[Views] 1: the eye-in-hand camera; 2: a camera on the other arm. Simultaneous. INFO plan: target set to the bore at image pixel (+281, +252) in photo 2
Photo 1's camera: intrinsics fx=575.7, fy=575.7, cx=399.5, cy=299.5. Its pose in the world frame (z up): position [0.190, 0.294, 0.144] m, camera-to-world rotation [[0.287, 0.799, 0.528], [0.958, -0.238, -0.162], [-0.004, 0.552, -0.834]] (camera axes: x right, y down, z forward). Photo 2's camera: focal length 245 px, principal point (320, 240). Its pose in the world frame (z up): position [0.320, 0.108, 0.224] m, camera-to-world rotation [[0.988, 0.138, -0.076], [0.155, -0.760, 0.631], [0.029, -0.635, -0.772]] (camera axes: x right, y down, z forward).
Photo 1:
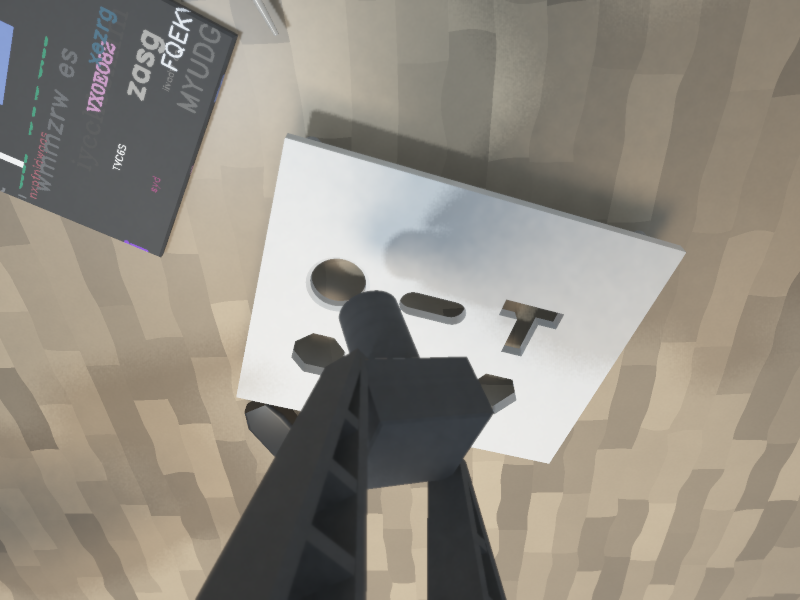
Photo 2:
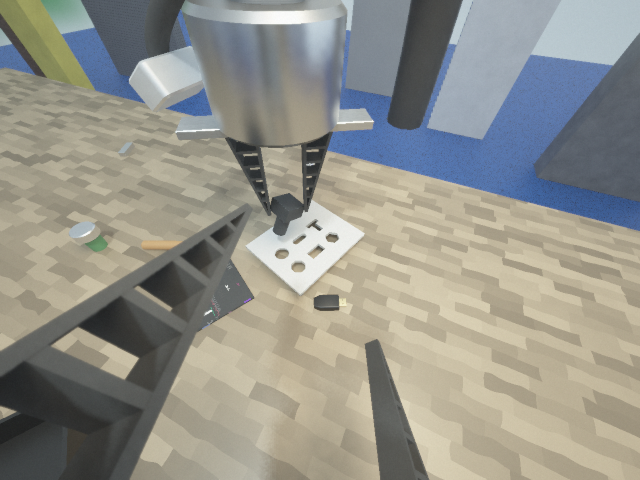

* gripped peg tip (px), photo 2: (279, 231)
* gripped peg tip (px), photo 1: (368, 312)
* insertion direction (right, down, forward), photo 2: [-0.03, 0.64, 0.77]
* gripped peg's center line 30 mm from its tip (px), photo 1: (408, 422)
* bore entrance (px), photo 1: (337, 285)
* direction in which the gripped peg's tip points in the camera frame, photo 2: [-0.35, 0.72, 0.60]
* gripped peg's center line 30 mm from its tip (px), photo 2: (287, 207)
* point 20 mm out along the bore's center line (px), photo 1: (329, 330)
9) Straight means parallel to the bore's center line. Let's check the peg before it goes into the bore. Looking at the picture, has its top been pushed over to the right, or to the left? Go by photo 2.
Right
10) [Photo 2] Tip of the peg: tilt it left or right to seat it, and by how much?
Right by 21°
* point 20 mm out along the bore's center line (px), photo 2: (280, 240)
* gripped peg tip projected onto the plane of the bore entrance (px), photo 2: (281, 244)
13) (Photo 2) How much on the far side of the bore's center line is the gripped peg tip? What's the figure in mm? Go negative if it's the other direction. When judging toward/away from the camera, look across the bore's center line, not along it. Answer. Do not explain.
+11.3
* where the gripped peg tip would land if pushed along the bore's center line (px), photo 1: (372, 264)
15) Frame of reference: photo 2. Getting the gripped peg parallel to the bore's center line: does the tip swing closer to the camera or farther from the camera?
farther
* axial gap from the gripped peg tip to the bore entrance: 21.8 mm
